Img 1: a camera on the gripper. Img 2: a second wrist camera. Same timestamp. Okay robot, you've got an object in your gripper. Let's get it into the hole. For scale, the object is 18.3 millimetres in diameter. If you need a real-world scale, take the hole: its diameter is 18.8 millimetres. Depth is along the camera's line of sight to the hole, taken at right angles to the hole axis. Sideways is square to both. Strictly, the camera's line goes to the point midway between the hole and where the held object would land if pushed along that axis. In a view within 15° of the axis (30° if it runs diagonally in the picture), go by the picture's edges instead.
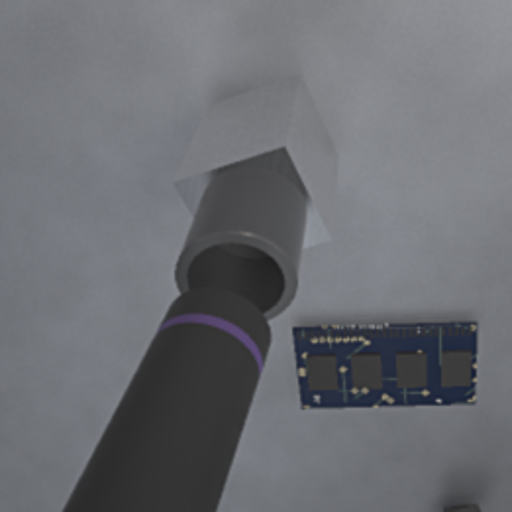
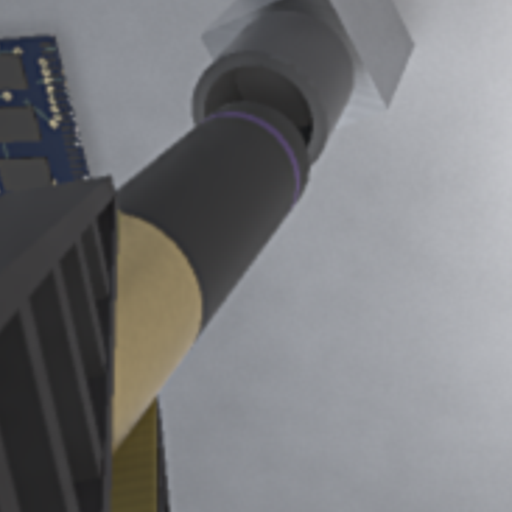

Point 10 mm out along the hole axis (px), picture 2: (238, 145)
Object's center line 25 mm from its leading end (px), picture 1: (157, 474)
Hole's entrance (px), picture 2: (257, 118)
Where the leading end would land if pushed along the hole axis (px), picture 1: (235, 267)
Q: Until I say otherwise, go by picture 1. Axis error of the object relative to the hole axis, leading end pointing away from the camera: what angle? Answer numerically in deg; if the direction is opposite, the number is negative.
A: -2.2
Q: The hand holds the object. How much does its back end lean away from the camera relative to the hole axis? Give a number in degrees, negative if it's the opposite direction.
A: 2.2
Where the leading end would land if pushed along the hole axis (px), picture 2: (277, 119)
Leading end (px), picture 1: (219, 327)
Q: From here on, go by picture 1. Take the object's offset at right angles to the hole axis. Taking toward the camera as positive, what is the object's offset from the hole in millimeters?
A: 3.4 mm
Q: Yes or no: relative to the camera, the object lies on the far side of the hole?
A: No
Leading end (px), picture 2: (251, 159)
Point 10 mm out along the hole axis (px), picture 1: (225, 323)
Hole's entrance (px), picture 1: (236, 281)
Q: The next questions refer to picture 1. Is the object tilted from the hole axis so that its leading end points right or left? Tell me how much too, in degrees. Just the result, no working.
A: Right, 7.0°
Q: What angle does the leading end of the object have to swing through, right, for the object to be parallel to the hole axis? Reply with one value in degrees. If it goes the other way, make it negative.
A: -7.0
